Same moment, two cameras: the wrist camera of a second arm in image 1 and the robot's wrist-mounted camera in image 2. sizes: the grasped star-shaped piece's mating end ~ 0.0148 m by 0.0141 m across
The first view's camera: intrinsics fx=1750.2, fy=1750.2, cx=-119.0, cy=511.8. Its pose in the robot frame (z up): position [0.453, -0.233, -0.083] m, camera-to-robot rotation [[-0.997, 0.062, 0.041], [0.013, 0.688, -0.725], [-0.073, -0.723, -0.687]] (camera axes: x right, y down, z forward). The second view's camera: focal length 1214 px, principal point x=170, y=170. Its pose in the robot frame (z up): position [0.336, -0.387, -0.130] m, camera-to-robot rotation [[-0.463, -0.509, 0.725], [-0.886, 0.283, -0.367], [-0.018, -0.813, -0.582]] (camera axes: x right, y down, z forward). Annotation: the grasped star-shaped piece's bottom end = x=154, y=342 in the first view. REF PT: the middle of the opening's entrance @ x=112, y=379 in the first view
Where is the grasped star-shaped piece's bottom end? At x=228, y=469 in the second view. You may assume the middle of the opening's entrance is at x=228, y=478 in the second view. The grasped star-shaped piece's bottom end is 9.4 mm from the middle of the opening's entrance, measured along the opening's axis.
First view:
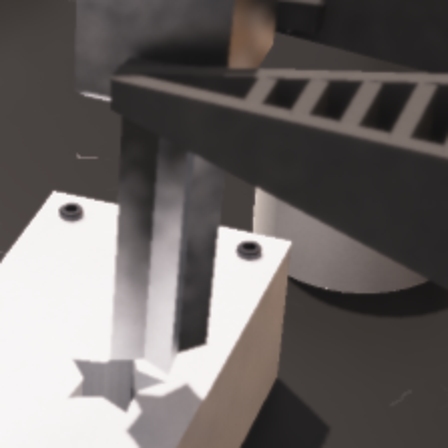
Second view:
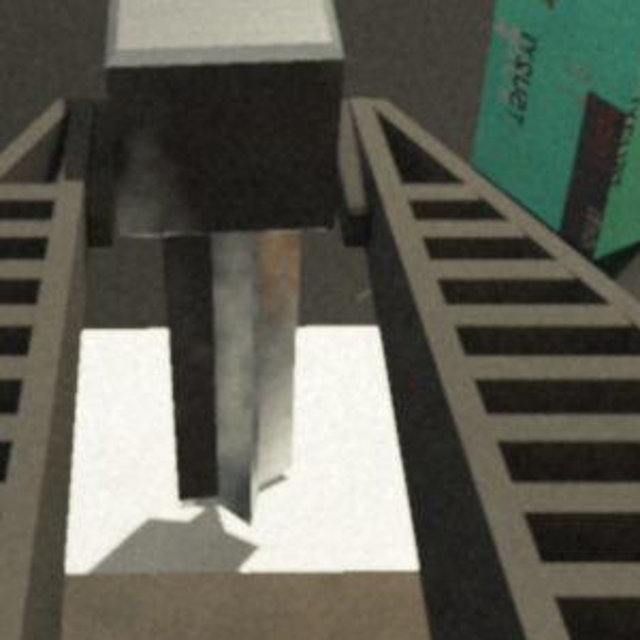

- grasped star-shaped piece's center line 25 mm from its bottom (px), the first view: x=164, y=202
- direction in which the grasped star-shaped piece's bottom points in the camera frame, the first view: [0.05, 0.70, 0.71]
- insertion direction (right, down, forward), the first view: [0.07, 0.72, 0.69]
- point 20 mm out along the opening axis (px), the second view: x=230, y=368
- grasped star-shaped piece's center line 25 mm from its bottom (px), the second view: x=226, y=321
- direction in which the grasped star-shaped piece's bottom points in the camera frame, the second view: [0.04, 0.79, 0.61]
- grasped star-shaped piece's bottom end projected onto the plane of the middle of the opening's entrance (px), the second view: x=228, y=519
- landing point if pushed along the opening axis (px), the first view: x=152, y=391
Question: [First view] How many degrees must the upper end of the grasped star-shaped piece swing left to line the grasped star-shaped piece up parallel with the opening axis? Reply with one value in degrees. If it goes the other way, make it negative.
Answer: 1
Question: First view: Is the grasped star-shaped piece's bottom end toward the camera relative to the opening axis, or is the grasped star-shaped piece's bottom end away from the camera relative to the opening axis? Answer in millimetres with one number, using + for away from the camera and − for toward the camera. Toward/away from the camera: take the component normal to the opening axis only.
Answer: -2.5
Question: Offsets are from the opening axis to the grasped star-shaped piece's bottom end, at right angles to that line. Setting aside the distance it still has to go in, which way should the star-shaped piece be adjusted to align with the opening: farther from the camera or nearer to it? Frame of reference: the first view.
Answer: Farther
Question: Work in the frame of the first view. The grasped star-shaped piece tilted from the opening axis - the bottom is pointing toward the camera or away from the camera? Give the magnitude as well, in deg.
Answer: 2 degrees away
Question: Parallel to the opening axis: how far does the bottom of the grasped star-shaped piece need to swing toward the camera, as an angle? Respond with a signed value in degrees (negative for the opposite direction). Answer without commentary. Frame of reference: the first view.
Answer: 2
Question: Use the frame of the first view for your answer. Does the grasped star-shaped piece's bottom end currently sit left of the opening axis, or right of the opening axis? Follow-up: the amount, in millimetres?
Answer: 6.0 mm right
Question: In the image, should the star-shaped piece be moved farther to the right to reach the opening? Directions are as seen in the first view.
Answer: No
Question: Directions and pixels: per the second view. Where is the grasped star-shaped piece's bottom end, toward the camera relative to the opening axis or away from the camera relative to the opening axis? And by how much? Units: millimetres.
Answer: 6.5 mm toward
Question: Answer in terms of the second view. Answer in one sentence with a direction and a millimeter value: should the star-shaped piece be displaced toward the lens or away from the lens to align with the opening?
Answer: It should be displaced 6.5 mm away from the lens.
